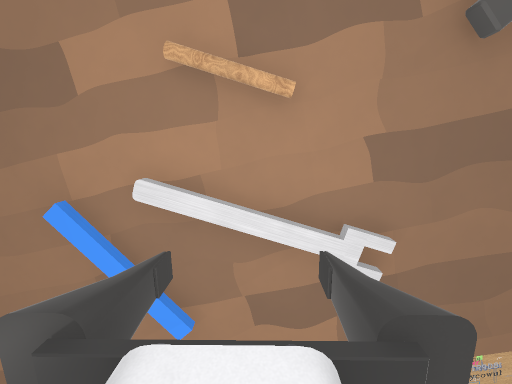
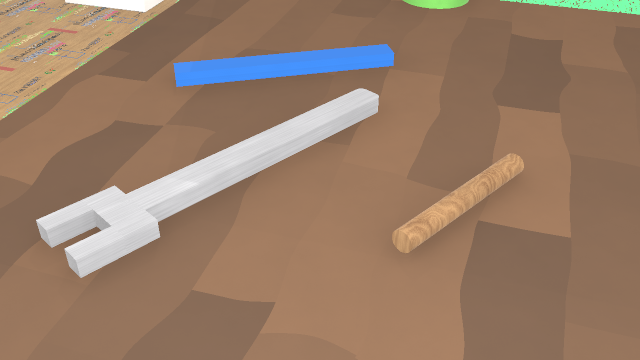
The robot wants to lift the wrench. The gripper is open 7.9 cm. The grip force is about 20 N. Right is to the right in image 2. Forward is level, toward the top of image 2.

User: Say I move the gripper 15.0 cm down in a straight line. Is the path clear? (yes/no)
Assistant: no
